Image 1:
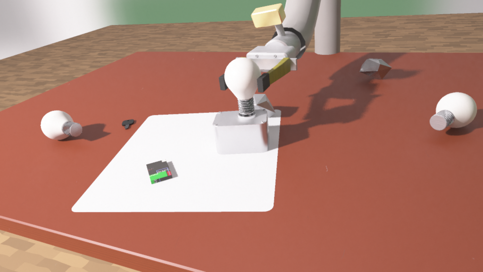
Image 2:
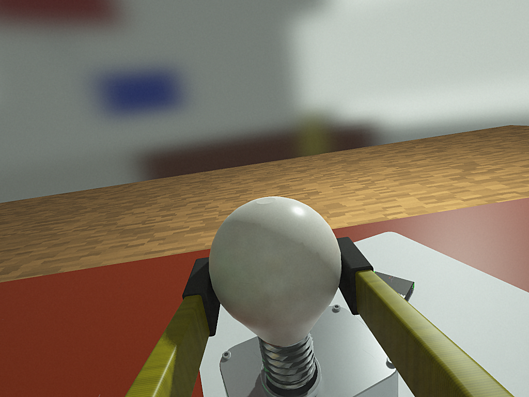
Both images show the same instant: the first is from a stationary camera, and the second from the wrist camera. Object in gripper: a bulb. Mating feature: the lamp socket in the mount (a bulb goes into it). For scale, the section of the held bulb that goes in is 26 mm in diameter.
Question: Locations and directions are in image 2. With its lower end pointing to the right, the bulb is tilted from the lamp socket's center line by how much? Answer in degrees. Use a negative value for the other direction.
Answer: 0
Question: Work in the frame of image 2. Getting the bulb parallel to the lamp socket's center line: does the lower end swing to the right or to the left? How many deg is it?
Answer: 0°
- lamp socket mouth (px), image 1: (247, 113)
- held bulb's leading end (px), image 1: (247, 111)
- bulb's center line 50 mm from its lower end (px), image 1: (243, 81)
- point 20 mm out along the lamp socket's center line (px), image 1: (245, 101)
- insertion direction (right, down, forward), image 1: [0.10, 0.88, 0.46]
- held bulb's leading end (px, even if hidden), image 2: (289, 366)
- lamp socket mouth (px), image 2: (290, 370)
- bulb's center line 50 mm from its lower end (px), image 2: (277, 279)
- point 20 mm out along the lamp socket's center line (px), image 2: (285, 338)
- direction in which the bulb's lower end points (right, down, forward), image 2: [0.14, 0.95, 0.28]
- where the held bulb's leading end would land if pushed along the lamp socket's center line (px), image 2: (290, 370)
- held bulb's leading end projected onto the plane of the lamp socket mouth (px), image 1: (247, 113)
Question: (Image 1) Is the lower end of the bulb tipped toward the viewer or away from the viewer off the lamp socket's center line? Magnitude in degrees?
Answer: 0°
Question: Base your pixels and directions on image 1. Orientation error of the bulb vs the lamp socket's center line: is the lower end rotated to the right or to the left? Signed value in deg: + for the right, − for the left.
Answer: 0
